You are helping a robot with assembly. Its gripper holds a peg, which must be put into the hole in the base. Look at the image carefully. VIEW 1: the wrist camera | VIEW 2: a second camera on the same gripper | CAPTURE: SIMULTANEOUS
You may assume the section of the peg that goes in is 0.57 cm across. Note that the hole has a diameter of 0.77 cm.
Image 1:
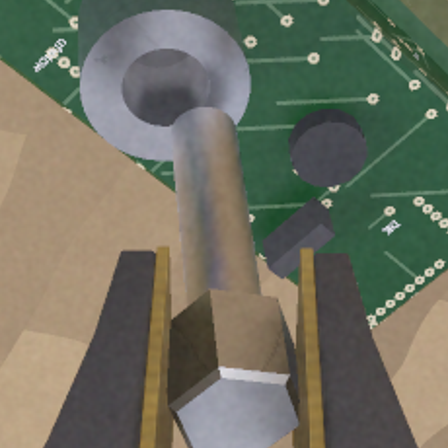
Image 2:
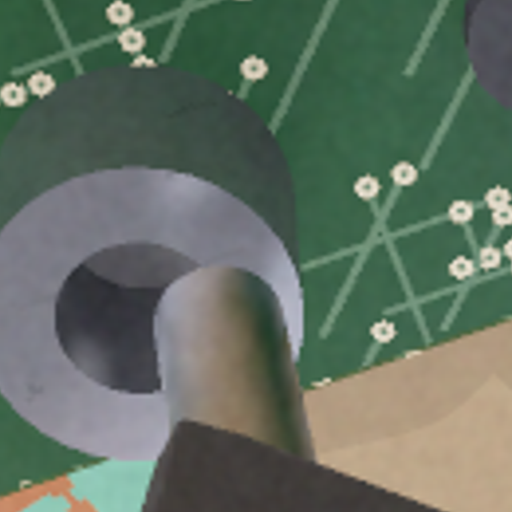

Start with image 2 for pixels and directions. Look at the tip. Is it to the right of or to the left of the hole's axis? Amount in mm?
Right, 3.5 mm
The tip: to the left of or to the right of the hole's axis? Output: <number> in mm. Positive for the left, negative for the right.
-3.5
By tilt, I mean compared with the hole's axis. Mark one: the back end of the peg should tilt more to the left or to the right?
left
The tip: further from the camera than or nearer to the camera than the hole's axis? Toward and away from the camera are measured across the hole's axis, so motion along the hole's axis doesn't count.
Nearer
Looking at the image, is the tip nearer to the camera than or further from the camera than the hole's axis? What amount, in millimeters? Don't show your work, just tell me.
Nearer, 1.7 mm
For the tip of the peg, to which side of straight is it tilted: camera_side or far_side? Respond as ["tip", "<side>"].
["tip", "camera_side"]
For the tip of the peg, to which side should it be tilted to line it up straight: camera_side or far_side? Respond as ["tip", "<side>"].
["tip", "far_side"]
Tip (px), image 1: (203, 134)
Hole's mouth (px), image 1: (165, 88)
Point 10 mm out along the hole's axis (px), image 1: (173, 149)
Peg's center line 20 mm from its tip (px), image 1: (223, 293)
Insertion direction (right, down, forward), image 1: [-0.12, -0.63, 0.76]
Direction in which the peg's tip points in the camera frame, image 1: [-0.11, -0.71, 0.70]
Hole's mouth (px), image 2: (139, 319)
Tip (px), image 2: (218, 323)
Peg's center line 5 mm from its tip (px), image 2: (230, 383)
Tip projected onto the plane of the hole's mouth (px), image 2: (217, 285)
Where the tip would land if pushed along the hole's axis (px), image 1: (200, 112)
